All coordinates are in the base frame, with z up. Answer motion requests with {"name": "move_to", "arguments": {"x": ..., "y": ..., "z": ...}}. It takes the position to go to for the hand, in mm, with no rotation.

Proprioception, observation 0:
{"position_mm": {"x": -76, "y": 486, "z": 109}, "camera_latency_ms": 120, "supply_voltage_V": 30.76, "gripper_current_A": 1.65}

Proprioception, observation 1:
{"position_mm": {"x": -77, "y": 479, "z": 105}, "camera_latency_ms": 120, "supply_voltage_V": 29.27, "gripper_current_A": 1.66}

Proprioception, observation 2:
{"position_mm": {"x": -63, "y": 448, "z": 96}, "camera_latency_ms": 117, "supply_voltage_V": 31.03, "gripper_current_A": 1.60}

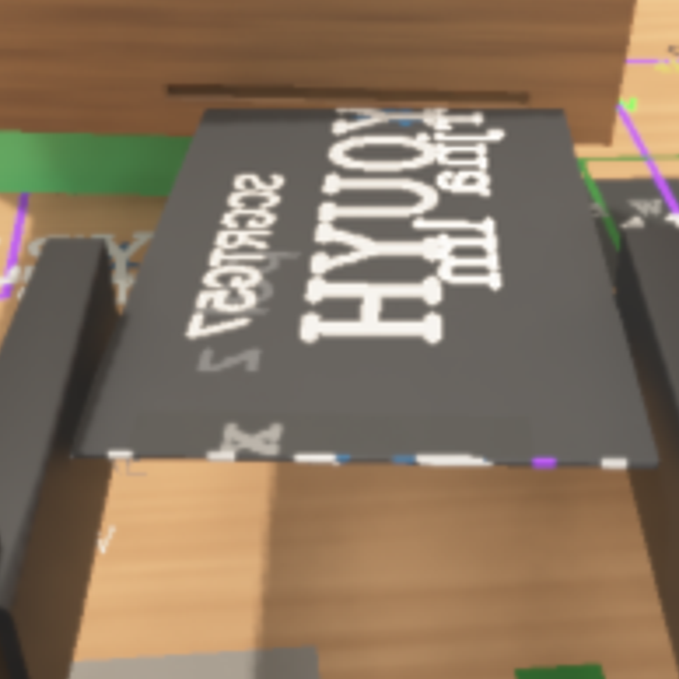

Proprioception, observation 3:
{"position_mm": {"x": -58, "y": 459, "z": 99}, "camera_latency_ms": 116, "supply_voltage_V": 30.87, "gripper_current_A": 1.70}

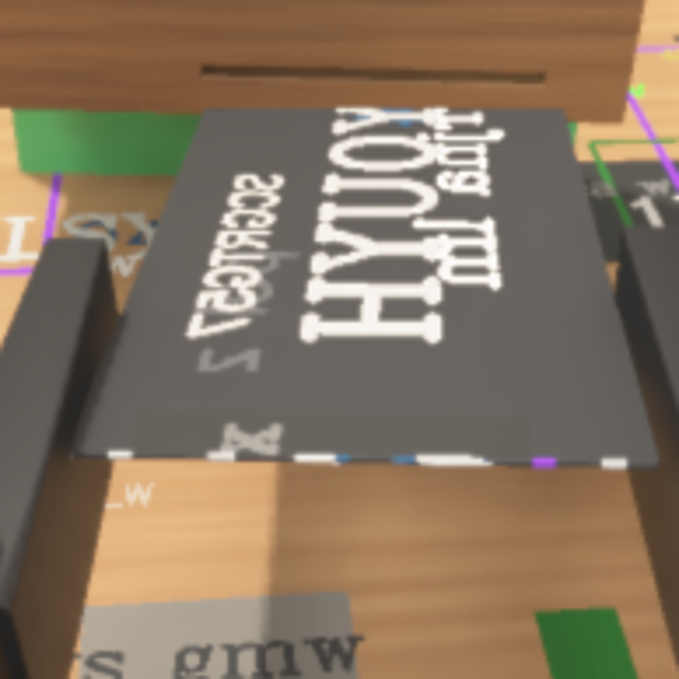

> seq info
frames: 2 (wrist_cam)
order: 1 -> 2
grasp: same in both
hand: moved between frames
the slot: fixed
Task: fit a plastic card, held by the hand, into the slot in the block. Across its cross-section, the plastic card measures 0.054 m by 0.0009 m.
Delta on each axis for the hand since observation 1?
{"x": 19, "y": -20, "z": -6}
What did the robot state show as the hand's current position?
{"x": -58, "y": 459, "z": 99}
